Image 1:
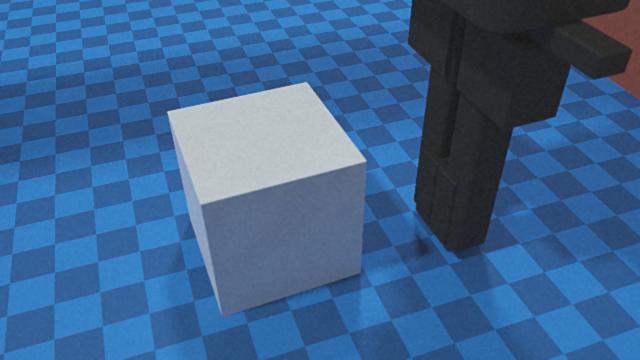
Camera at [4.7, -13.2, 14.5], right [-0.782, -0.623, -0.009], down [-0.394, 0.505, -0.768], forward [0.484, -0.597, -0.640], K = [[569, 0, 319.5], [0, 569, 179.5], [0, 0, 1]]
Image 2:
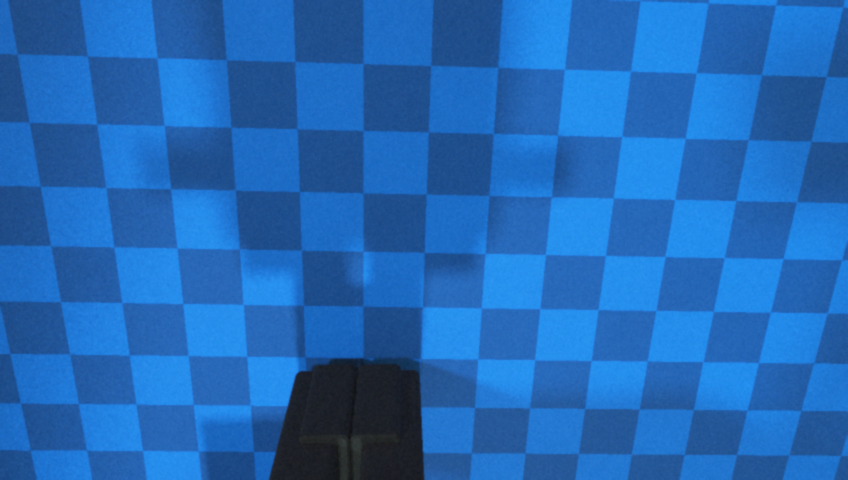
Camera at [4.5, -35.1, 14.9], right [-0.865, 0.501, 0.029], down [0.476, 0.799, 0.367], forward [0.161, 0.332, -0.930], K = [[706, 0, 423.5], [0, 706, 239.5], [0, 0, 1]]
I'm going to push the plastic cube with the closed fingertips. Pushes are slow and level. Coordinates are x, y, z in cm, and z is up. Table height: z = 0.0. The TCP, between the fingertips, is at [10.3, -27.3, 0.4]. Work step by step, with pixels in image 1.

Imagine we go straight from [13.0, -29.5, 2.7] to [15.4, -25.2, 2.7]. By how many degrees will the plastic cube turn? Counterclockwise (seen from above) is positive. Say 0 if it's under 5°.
Center of mass: [266, 194]
Path: [421, 115] to [297, 145]
Looking along the push, its line passes 1.7 cm right of the center of mass.
Pushing on the right turns it counterclockwise.
Answer: 11
